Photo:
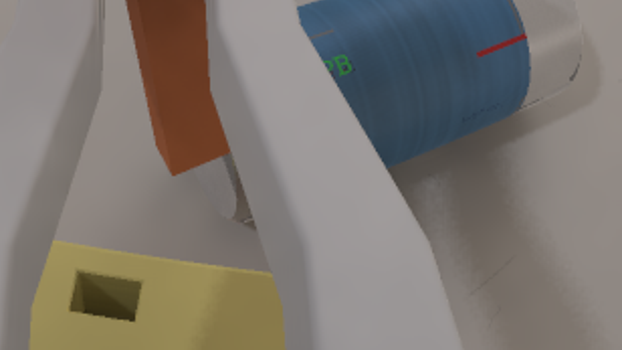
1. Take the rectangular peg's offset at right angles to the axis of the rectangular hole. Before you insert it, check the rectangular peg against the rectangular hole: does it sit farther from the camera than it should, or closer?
Farther
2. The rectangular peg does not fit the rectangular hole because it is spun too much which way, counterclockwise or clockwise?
counterclockwise
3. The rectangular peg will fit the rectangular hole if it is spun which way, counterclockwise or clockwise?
clockwise
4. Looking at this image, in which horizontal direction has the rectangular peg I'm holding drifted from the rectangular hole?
To the right.
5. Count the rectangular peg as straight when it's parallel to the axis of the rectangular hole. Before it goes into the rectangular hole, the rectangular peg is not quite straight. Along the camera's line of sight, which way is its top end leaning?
Away from the camera
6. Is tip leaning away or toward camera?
toward
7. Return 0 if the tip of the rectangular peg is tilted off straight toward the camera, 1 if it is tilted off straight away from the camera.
0
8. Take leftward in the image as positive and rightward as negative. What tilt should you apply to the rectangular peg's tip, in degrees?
8°
